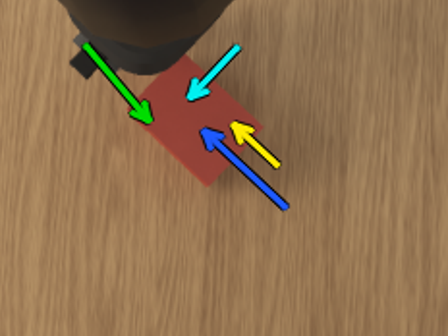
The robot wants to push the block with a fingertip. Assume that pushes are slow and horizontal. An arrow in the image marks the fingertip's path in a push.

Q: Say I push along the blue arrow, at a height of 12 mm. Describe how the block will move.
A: It slides along with almost no turn.
